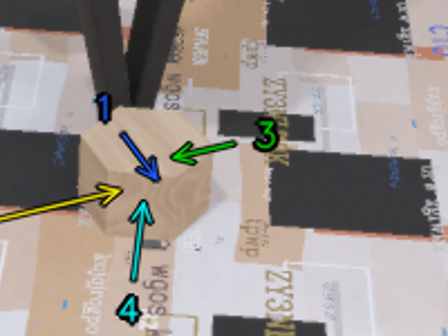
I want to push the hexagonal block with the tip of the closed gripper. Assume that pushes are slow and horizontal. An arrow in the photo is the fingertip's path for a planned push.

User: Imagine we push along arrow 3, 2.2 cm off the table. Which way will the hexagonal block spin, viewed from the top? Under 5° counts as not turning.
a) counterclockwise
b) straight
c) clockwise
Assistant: b
